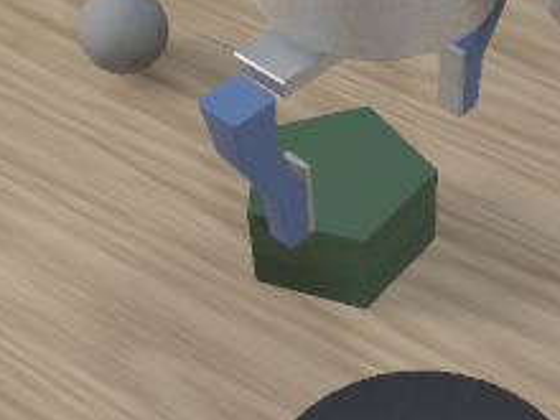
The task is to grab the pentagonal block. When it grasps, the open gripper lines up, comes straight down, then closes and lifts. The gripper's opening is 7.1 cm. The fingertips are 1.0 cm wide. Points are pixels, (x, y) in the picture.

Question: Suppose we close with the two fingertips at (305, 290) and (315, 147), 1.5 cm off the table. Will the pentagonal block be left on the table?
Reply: No
